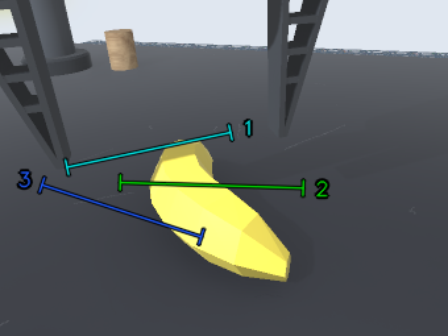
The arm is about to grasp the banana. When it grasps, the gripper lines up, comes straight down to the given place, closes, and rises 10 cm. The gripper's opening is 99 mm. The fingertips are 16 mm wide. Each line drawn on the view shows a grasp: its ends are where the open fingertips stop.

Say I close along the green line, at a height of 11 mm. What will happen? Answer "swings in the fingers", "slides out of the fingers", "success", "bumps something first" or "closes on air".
success
